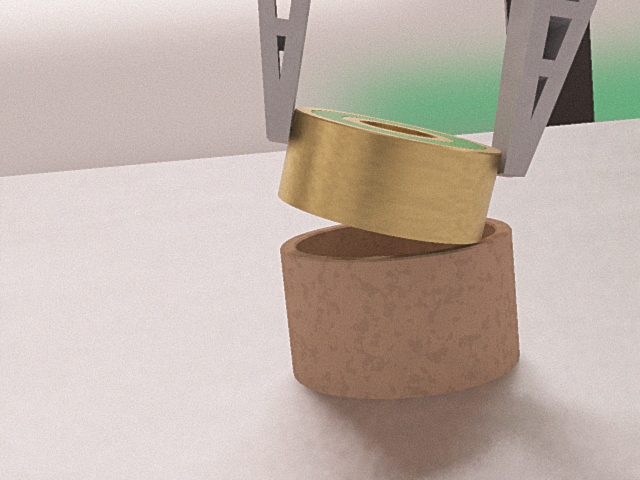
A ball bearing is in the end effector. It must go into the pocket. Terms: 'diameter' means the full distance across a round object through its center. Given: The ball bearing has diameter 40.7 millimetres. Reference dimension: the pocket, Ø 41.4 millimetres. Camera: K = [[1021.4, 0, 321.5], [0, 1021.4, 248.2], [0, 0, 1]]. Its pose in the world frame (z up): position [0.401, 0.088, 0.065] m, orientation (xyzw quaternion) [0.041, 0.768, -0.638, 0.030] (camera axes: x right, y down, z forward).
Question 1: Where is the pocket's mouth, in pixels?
(394, 235)
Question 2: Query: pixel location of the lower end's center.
(379, 215)
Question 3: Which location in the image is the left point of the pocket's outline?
(295, 244)
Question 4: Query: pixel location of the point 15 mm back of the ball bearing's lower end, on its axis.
(395, 140)
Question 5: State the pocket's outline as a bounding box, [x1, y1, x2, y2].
[295, 217, 495, 256]
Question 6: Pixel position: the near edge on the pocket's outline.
(396, 254)
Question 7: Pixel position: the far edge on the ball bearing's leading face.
(378, 200)
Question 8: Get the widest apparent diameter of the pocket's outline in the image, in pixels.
200 px
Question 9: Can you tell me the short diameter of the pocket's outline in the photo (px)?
35 px
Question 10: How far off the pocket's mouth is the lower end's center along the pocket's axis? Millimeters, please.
6.2 mm
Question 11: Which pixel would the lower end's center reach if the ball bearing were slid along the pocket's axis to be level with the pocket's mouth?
(382, 246)
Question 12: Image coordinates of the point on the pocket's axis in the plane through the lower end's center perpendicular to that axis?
(391, 205)
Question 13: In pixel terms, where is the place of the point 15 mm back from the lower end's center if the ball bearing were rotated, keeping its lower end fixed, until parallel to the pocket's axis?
(372, 138)
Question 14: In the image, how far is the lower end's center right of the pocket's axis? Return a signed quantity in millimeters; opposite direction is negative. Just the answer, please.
-2.7
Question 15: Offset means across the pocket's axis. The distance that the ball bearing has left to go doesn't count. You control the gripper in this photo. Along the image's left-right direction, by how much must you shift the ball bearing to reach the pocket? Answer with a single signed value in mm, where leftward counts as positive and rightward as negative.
-2.7 mm
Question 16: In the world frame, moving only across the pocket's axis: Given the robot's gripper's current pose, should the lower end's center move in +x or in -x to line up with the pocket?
-x
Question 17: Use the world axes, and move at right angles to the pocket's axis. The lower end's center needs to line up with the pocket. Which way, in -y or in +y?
-y
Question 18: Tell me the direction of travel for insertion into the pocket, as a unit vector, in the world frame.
[0.00, 0.00, -1.00]
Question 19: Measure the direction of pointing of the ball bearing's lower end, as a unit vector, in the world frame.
[0.30, -0.02, -0.95]
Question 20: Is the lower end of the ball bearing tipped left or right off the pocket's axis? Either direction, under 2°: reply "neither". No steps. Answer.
Left
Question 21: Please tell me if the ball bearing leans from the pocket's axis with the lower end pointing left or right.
Left
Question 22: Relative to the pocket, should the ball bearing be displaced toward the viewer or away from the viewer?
Away from the viewer
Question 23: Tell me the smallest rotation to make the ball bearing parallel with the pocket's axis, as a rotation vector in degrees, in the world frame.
[1, 17, 0]
